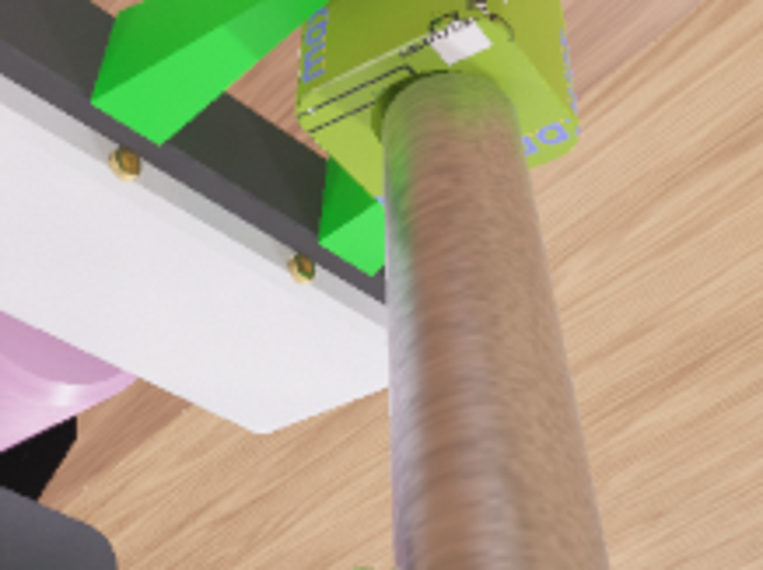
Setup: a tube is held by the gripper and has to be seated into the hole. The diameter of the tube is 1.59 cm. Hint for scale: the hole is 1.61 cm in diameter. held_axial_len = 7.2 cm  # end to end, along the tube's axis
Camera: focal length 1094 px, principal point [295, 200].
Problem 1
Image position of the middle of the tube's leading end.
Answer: [450, 131]
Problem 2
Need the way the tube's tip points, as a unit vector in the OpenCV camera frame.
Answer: [0.05, -0.61, 0.79]
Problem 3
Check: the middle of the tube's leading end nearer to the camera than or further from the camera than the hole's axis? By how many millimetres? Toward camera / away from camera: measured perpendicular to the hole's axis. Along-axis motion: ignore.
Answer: Nearer, 1 mm
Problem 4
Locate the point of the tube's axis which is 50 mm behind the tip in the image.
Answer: [489, 477]
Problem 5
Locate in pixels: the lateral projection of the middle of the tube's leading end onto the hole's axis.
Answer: [438, 137]
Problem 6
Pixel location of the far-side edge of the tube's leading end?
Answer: [452, 185]
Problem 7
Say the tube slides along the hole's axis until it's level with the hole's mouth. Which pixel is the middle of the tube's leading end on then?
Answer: [449, 113]
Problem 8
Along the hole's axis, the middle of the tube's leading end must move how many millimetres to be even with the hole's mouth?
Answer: 3 mm
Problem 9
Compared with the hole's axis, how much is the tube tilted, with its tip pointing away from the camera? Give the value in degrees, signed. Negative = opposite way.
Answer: 13.1
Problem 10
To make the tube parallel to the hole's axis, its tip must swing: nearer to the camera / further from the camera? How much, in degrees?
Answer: Nearer, 13.1°
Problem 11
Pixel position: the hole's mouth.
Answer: [437, 119]
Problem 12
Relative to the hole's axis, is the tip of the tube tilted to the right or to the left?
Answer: Left
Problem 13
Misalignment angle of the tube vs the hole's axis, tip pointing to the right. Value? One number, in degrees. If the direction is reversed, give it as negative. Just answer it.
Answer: -2.2
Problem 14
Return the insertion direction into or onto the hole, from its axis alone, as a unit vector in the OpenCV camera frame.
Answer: [0.06, -0.77, 0.63]
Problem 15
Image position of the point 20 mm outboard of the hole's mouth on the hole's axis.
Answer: [442, 254]
